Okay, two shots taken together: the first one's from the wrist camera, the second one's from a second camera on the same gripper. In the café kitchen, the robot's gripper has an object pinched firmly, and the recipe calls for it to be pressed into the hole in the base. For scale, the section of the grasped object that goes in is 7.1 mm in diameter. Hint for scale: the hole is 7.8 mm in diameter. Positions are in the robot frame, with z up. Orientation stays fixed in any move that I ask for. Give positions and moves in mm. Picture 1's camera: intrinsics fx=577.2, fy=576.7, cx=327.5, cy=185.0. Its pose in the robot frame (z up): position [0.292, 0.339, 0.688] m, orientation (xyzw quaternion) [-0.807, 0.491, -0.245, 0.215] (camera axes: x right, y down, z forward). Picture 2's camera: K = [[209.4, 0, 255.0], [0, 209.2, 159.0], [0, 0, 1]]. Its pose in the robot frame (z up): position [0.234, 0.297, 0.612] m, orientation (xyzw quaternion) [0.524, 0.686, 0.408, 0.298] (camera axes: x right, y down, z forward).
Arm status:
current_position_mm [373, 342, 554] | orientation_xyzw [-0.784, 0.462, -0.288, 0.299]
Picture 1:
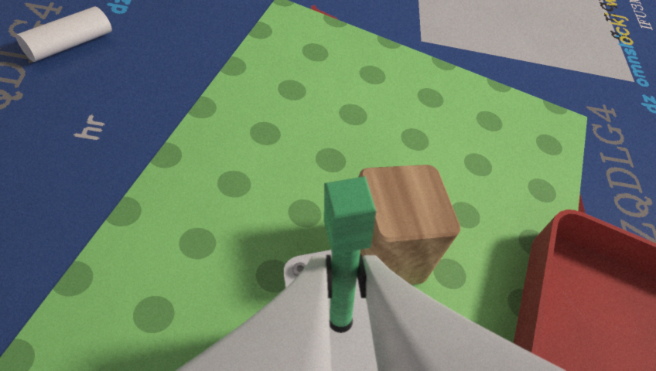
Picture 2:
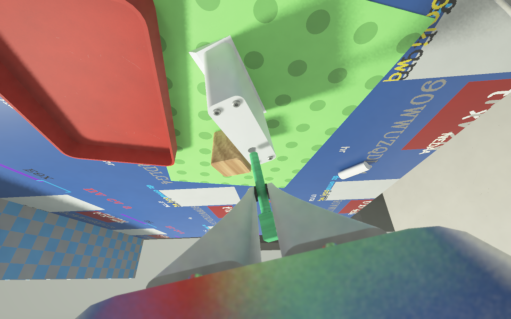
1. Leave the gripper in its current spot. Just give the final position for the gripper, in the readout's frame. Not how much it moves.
[373, 342, 554]

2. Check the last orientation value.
[-0.784, 0.462, -0.288, 0.299]
